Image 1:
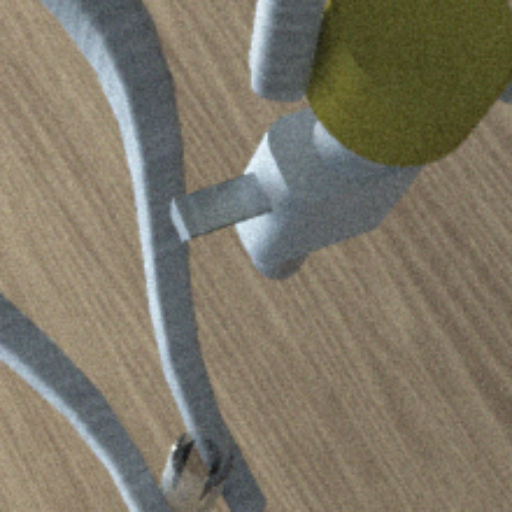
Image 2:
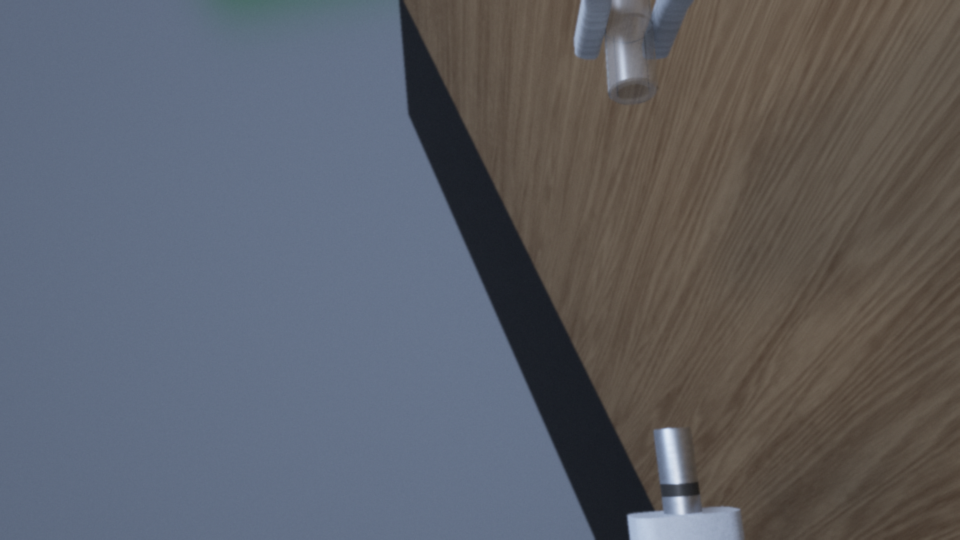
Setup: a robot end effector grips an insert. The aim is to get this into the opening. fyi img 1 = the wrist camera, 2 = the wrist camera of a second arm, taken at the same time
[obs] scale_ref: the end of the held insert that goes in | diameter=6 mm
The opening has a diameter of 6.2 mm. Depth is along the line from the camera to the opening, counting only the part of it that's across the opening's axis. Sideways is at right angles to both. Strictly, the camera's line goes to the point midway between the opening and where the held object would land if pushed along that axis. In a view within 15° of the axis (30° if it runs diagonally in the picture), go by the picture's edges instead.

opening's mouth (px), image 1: (202, 457)
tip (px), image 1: (275, 256)
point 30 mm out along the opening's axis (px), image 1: (231, 386)
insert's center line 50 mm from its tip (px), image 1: (426, 28)
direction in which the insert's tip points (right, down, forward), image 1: [-0.19, 0.22, 0.96]
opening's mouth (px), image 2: (633, 92)
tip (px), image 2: (671, 428)
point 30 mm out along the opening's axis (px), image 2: (644, 237)
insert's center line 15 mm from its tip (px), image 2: (684, 525)
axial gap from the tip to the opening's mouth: 64 mm
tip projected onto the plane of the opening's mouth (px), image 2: (643, 85)
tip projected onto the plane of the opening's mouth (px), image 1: (203, 439)
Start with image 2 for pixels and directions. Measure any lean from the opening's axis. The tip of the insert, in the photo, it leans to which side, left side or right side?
left
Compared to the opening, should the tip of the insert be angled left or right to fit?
Right.
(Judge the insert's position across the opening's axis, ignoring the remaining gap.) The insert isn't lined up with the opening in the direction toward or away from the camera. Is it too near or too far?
Too near
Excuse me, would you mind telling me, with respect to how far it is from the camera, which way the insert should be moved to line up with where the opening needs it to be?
Farther from the camera
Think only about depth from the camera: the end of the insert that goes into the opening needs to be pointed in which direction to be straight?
Away from the camera
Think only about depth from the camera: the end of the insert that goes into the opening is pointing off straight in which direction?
Toward the camera
